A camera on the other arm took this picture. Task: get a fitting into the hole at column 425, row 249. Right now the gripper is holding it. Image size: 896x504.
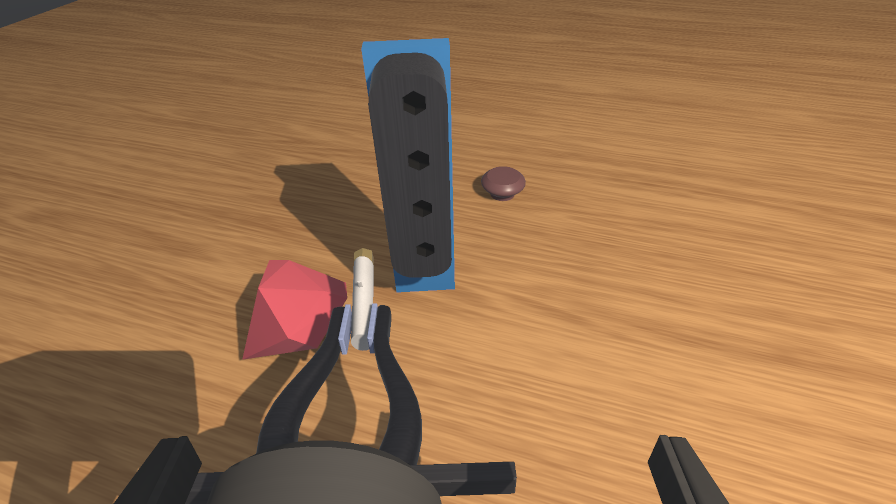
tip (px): (363, 254)
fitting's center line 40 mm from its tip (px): (362, 324)
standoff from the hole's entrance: 9 mm
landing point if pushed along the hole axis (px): (365, 242)
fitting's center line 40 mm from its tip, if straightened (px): (357, 317)
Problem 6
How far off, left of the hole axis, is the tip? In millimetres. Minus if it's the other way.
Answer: +31
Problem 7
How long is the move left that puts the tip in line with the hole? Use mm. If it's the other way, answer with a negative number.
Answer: -31
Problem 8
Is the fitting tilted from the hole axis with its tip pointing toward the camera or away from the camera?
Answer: toward
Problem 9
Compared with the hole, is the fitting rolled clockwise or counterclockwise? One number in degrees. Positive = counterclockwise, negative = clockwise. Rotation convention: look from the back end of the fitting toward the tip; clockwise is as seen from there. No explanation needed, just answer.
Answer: 0
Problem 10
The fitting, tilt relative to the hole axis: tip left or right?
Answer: left
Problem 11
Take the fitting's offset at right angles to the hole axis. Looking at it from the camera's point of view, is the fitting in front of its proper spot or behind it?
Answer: front
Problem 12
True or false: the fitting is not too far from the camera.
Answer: True
